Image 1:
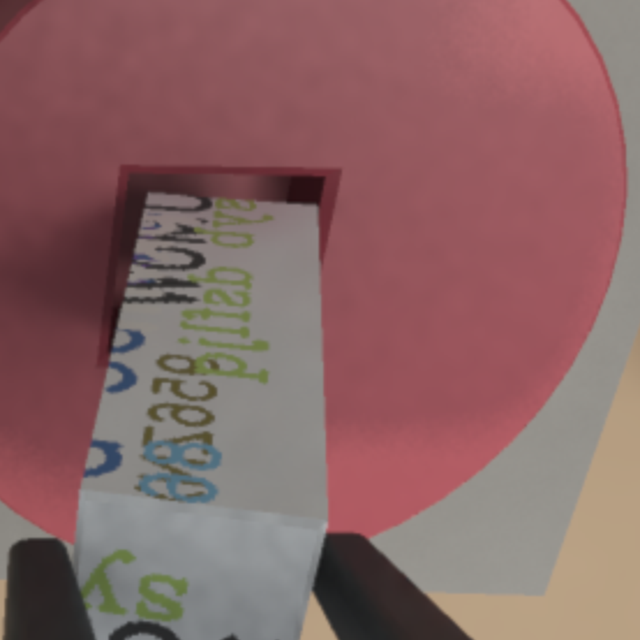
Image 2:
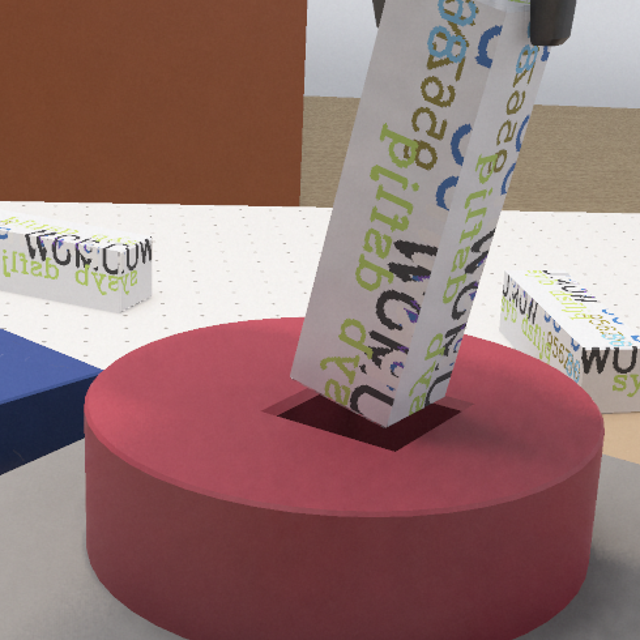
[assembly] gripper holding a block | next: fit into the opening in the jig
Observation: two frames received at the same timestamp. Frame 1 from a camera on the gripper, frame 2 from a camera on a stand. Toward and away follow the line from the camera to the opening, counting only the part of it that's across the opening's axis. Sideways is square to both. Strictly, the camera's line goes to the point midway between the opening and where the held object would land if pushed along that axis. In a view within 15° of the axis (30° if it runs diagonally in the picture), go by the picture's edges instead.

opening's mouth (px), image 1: (213, 272)
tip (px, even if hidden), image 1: (219, 274)
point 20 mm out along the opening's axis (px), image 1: (238, 326)
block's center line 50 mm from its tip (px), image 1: (201, 443)
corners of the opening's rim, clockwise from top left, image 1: (129, 176), (328, 179), (291, 361), (108, 357)
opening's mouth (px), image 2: (369, 407)
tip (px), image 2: (367, 390)
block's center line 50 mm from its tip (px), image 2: (433, 157)
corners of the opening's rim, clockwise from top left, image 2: (271, 410), (349, 372), (463, 404), (392, 447)
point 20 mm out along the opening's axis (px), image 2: (375, 313)
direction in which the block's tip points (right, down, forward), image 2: [-0.28, 0.87, 0.41]
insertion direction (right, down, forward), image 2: [-0.08, 0.93, 0.36]
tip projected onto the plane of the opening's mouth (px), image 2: (366, 409)
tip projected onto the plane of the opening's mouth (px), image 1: (214, 264)

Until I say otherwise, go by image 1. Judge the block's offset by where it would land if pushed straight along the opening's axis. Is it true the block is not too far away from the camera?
Yes

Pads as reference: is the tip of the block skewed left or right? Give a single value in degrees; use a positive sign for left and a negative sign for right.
-16

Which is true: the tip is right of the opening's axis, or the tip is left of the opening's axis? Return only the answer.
right

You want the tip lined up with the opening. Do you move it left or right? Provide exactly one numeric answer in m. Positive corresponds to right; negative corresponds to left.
-0.001
